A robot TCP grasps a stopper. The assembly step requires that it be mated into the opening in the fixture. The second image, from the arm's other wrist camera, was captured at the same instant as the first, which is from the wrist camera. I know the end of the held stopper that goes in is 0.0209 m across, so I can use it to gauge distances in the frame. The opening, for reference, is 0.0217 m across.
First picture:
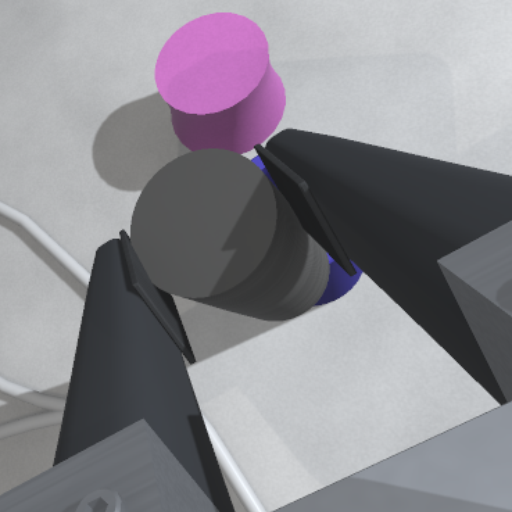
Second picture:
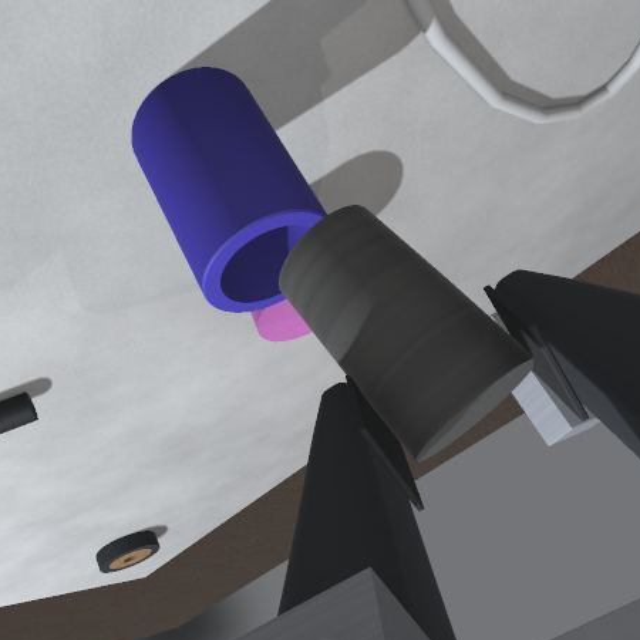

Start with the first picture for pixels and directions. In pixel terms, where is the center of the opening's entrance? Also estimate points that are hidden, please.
[293, 204]

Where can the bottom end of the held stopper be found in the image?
[275, 270]

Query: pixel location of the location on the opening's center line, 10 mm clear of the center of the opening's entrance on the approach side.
[289, 188]

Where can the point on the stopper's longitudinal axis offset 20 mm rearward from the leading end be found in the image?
[236, 246]

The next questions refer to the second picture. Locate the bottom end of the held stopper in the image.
[325, 253]

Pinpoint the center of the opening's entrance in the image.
[271, 266]

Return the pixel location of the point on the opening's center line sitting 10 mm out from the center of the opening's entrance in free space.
[293, 305]

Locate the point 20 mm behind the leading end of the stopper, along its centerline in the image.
[406, 338]

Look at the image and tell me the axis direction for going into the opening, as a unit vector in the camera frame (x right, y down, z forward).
[-0.42, -0.83, 0.38]

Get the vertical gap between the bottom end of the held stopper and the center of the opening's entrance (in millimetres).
13.0

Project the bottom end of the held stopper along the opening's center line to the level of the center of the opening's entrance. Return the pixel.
[291, 198]

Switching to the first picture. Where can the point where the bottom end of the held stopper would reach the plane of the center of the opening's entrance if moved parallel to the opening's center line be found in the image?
[281, 285]

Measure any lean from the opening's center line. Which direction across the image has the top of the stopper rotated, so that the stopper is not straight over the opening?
Left

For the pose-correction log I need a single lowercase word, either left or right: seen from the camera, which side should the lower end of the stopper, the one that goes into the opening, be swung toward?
left

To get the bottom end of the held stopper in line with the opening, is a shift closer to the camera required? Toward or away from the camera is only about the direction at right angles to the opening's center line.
no

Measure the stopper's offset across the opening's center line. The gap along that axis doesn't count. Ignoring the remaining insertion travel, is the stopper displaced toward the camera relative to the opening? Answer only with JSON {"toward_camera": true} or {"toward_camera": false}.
{"toward_camera": true}
